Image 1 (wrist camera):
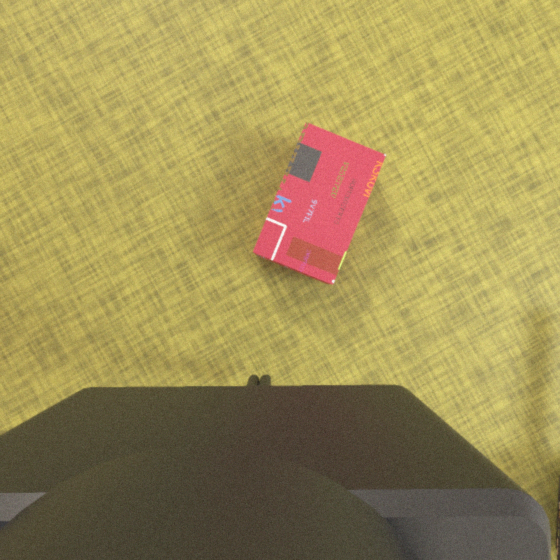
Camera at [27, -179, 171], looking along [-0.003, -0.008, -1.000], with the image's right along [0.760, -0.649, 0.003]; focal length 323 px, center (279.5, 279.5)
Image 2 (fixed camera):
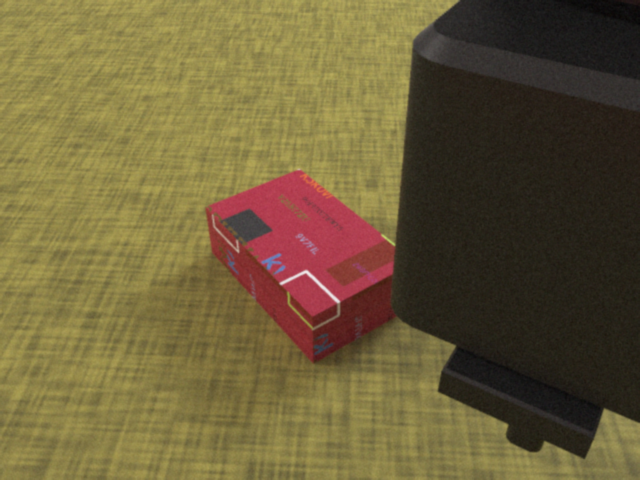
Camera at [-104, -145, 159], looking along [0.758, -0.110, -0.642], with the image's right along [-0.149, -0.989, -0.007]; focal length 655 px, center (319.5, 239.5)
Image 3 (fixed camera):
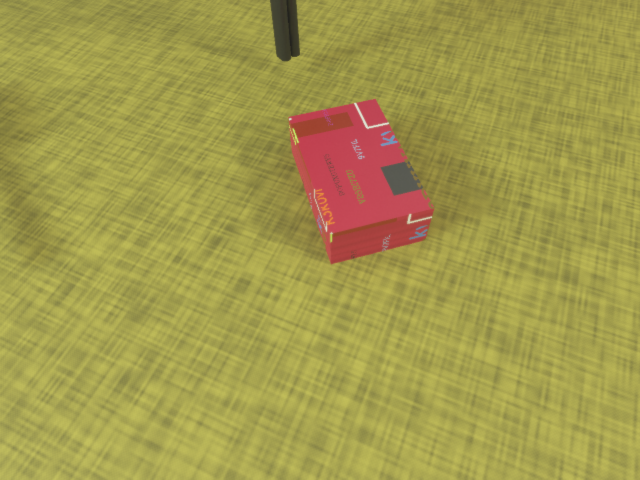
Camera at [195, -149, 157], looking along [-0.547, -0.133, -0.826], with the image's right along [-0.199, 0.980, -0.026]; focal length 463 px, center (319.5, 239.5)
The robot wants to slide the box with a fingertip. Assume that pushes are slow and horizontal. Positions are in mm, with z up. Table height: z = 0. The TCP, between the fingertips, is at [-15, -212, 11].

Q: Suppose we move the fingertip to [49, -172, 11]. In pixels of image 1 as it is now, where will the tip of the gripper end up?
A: [305, 238]

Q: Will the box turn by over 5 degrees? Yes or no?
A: No

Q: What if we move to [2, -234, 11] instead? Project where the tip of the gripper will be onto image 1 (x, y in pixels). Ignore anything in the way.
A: [313, 395]
